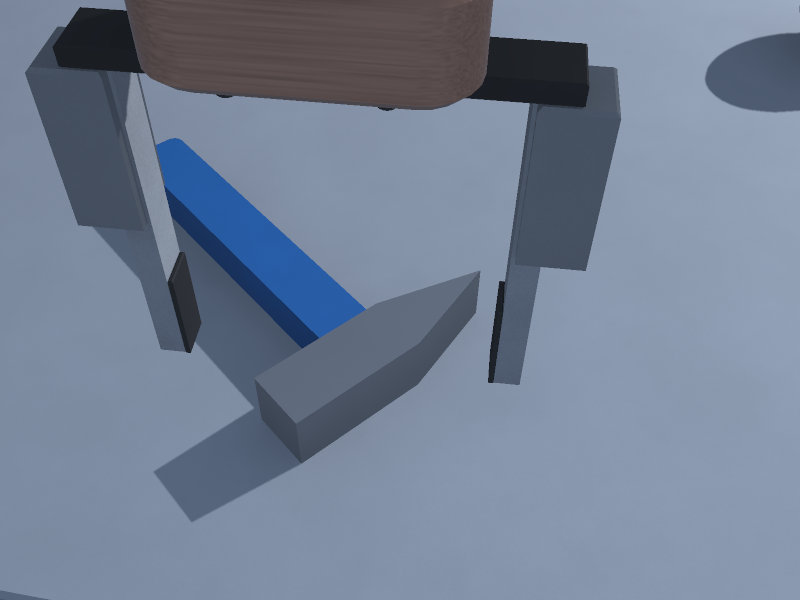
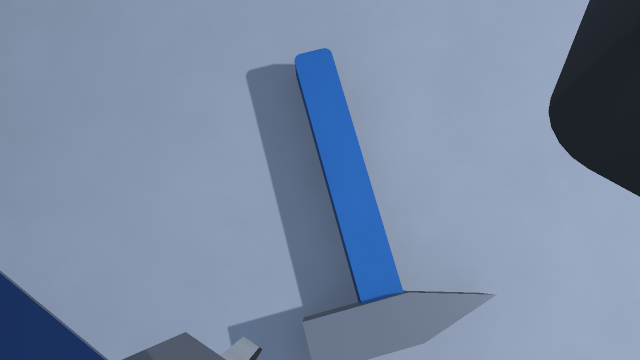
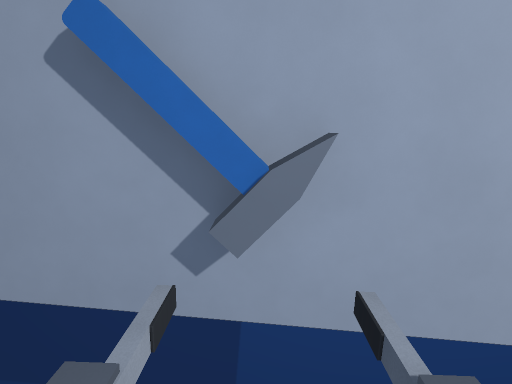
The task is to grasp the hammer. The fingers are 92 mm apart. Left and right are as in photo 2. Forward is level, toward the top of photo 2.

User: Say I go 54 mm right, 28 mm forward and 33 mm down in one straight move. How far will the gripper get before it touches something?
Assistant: All the way
